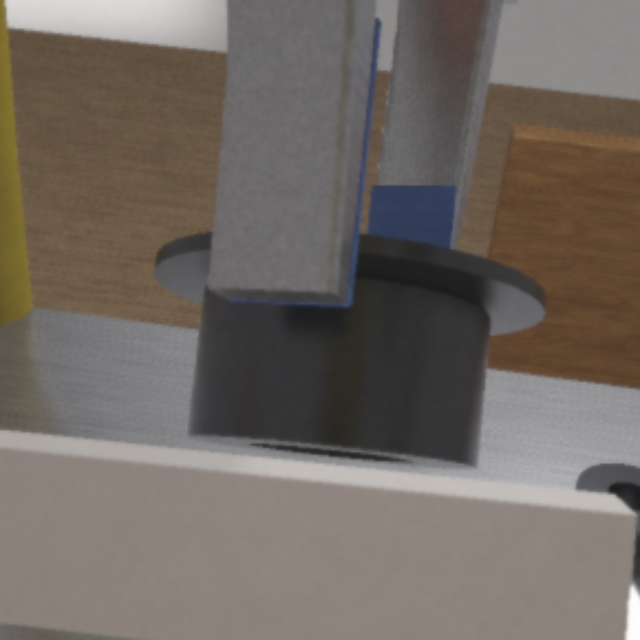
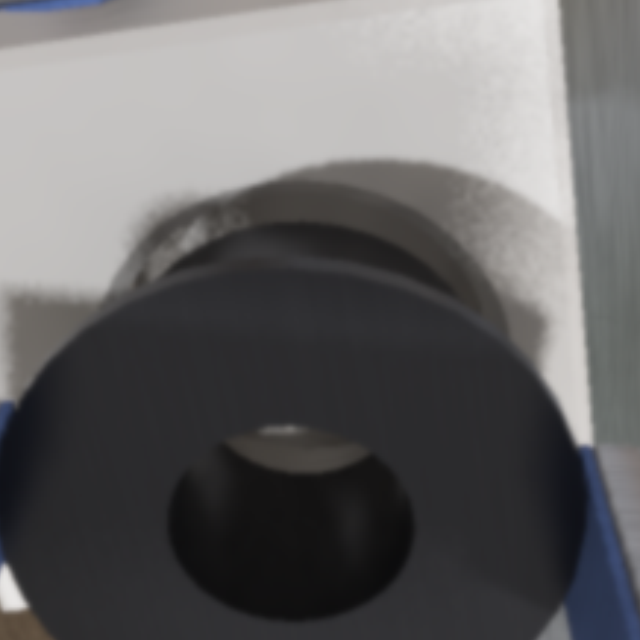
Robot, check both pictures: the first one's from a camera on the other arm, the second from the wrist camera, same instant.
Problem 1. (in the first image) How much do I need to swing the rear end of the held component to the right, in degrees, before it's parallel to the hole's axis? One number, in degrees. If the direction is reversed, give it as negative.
0

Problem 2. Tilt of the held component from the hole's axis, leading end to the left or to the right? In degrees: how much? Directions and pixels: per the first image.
0 deg

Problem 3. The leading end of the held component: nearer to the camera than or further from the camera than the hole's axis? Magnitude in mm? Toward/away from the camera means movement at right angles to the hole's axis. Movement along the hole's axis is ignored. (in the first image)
0 mm
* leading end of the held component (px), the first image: (331, 453)
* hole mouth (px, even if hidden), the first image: (327, 474)
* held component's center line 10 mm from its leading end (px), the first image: (340, 374)
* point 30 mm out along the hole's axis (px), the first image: (352, 241)
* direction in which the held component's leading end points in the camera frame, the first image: [-0.11, 0.99, -0.10]
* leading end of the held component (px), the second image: (302, 388)
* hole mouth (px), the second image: (303, 372)
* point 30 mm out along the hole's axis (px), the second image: (287, 573)
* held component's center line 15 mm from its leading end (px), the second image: (295, 481)
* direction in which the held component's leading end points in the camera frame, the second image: [0.00, -0.47, 0.88]
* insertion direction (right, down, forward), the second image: [0.00, -0.47, 0.88]
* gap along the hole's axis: 3 mm
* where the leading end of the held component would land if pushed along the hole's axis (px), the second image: (303, 373)
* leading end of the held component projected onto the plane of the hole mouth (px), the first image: (329, 474)

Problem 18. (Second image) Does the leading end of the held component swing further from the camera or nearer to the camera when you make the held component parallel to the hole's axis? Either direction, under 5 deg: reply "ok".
ok
